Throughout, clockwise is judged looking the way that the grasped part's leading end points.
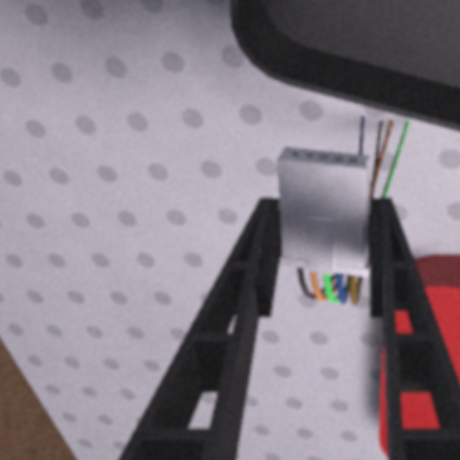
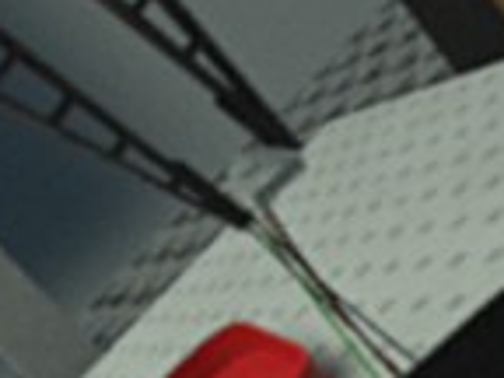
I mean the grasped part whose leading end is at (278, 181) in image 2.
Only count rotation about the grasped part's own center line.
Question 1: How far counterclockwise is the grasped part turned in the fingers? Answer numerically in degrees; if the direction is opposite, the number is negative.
11
